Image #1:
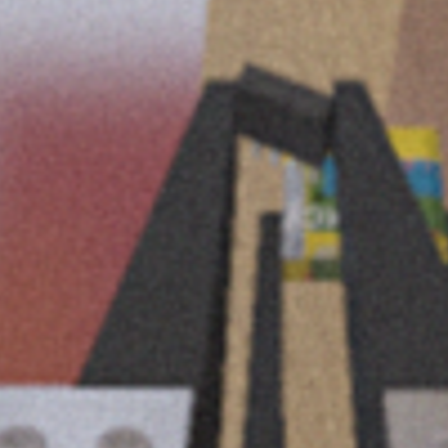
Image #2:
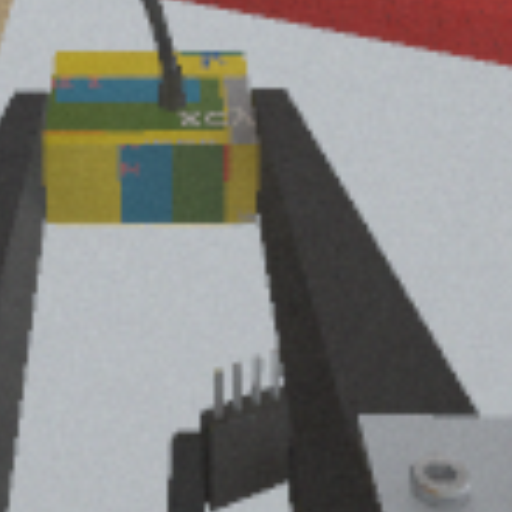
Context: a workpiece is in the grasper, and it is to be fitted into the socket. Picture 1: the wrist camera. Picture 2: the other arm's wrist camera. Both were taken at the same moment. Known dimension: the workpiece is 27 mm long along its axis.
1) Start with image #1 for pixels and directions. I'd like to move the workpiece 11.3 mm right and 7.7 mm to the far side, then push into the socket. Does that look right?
Not yet. Turn the workpiece 24 degrees counterclockwise, as seen from its rear end. Then make that move, and slide it straight in.
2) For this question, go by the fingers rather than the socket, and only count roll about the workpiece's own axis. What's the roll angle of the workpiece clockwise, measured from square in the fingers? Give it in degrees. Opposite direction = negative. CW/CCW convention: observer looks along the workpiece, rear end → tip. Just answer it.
24
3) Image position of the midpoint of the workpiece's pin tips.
(285, 167)
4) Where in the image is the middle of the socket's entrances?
(347, 195)
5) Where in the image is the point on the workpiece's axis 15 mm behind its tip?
(285, 126)
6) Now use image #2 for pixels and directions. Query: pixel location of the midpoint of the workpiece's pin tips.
(248, 360)
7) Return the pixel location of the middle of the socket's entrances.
(172, 191)
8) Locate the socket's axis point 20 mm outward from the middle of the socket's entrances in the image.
(172, 293)
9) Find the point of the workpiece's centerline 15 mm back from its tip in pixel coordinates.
(246, 432)
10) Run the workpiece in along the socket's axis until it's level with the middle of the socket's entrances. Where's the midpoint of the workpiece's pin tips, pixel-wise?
(251, 218)
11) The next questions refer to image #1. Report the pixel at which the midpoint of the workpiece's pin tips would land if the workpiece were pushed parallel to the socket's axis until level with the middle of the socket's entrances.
(285, 230)
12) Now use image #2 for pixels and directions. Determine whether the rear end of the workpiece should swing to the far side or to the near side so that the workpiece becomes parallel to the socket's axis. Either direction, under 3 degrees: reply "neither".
neither
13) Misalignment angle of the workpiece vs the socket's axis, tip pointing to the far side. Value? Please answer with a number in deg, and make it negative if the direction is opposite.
0
